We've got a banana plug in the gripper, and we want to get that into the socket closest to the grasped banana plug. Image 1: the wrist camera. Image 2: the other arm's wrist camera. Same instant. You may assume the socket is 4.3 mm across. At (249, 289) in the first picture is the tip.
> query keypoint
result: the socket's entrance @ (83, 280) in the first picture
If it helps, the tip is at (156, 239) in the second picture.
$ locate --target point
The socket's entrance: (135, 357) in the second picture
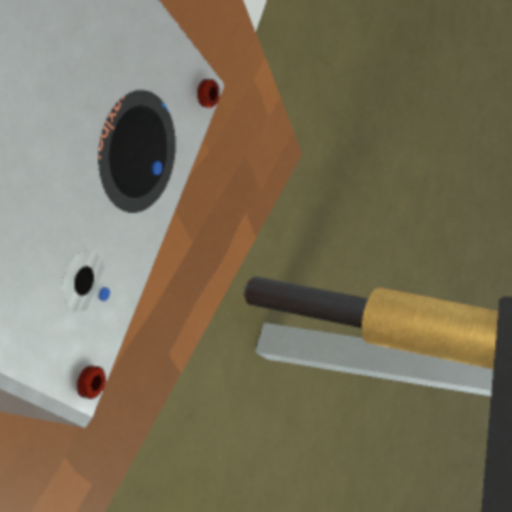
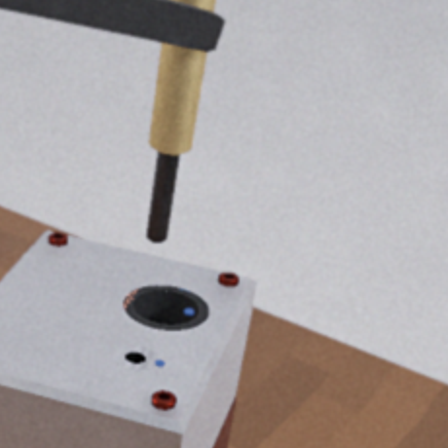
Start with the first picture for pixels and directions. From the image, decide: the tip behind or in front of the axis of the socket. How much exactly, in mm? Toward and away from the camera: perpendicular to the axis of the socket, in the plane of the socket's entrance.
1 mm behind

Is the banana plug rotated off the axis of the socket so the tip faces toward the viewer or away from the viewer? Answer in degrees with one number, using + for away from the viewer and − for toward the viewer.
-1

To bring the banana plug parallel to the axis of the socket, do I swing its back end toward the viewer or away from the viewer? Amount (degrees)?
1° toward

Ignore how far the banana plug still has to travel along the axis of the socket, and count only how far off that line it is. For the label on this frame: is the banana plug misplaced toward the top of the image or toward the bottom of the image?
Top

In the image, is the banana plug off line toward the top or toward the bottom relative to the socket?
Toward the top

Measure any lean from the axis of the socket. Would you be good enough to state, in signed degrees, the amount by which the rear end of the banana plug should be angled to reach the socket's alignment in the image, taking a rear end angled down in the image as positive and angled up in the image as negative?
-3°

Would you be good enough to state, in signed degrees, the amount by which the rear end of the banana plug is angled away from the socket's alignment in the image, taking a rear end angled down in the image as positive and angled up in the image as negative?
+3°
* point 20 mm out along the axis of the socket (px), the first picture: (213, 300)
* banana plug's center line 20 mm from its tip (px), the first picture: (388, 318)
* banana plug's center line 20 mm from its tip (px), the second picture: (171, 132)
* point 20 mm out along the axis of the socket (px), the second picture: (145, 265)
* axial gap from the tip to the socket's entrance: 24 mm
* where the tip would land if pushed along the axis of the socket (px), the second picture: (143, 352)
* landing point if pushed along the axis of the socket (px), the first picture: (93, 266)
